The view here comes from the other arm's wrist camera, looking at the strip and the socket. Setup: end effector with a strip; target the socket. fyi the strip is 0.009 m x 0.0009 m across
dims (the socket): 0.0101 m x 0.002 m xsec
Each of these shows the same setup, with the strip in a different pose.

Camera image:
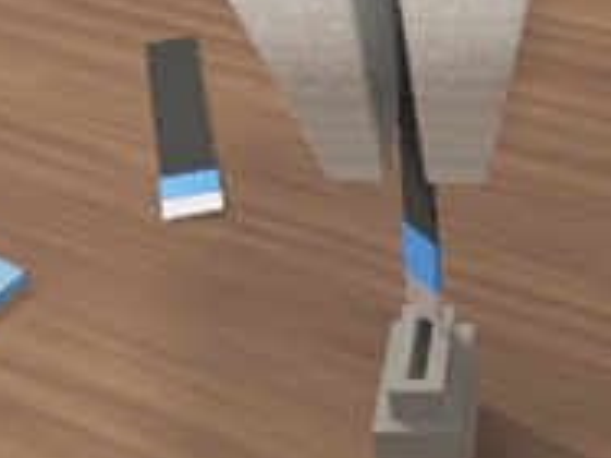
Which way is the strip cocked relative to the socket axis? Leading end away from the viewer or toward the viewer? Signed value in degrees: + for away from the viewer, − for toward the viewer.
-19

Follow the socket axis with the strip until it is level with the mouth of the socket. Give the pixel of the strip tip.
[427, 336]

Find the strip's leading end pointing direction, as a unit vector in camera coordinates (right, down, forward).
[0.04, 0.93, 0.37]

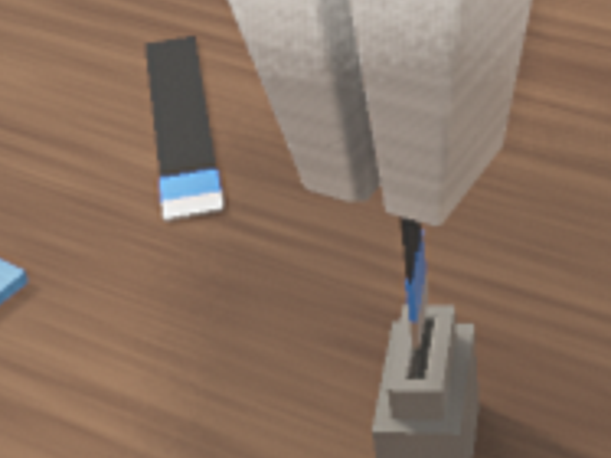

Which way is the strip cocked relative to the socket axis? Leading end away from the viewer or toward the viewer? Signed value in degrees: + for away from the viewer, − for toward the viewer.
0

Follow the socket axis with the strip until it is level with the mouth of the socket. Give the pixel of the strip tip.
[423, 345]

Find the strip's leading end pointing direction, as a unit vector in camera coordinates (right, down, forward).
[0.05, 0.75, 0.66]

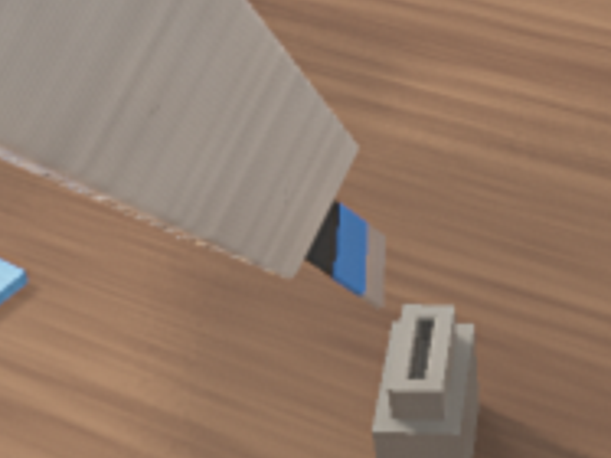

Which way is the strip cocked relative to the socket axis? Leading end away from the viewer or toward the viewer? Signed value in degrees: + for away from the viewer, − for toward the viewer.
21

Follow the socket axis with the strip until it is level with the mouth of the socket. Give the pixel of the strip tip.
[388, 329]

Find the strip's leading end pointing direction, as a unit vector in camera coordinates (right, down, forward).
[0.46, 0.38, 0.80]

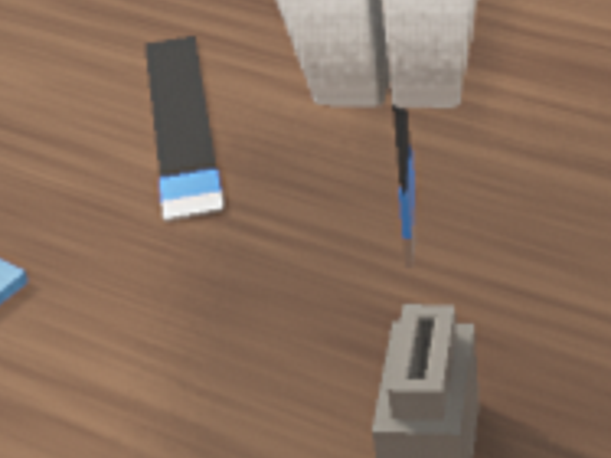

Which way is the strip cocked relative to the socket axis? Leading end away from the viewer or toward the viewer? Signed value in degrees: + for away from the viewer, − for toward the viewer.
-2

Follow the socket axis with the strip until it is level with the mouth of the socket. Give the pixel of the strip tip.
[422, 345]

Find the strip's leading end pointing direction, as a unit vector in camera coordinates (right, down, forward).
[0.04, 0.78, 0.62]

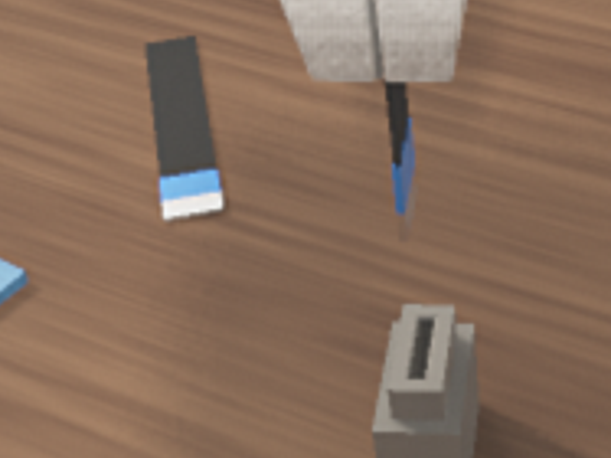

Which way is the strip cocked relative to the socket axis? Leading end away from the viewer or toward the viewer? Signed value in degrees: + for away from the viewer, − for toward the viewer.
0

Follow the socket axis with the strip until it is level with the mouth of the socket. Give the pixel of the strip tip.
[421, 346]

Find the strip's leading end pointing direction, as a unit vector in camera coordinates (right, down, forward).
[0.05, 0.76, 0.65]

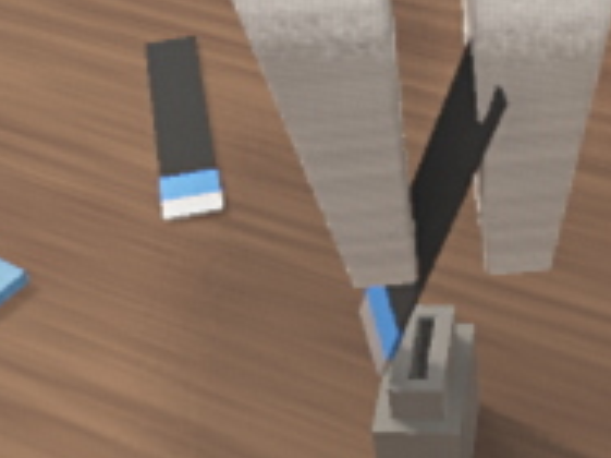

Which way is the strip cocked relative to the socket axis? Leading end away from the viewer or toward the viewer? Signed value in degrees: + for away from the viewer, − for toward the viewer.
17

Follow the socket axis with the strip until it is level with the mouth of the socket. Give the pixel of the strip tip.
[373, 353]

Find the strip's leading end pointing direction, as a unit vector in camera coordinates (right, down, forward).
[-0.27, 0.54, 0.80]

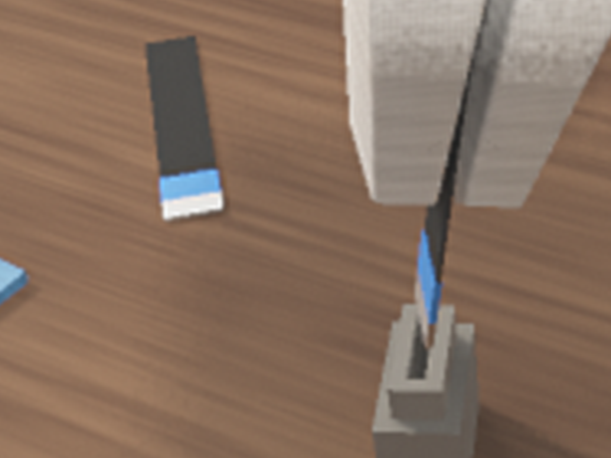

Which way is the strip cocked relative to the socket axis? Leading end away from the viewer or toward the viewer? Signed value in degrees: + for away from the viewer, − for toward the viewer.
2

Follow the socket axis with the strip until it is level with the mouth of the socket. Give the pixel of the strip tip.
[427, 358]

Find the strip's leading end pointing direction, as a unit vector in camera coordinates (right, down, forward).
[-0.12, 0.74, 0.66]

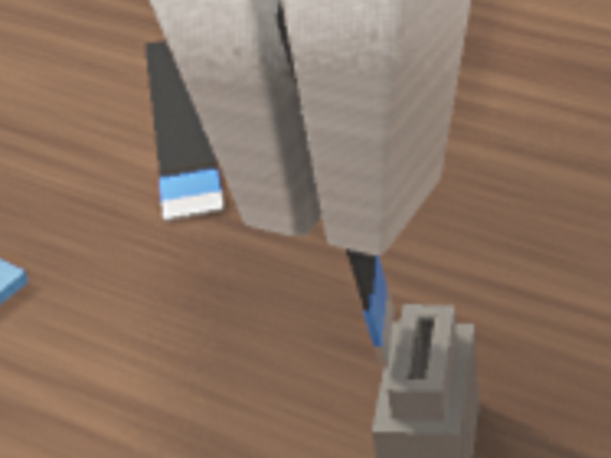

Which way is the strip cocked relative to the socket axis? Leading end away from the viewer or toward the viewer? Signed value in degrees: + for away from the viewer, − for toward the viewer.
5

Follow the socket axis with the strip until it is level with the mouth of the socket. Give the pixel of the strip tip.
[388, 346]

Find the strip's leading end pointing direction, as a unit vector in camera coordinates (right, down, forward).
[0.14, 0.68, 0.72]
